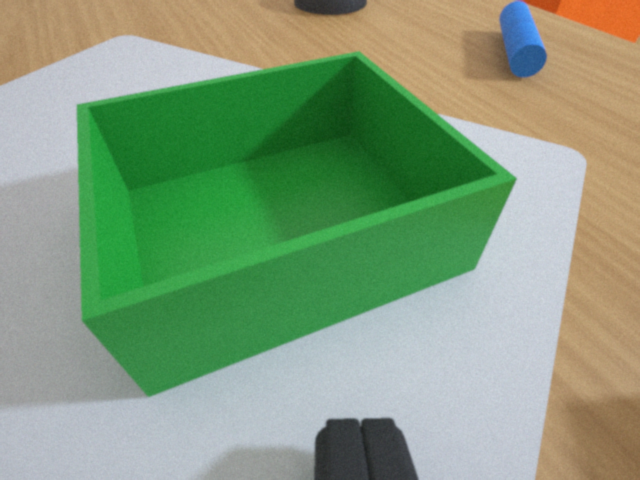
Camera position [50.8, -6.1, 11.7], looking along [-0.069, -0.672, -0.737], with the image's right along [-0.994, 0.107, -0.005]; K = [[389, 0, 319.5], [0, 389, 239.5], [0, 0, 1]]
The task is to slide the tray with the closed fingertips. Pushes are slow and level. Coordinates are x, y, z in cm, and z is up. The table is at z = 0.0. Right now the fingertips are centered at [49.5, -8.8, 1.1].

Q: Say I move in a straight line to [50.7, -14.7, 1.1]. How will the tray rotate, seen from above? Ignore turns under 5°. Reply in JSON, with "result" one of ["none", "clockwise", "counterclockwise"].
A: {"result": "none"}
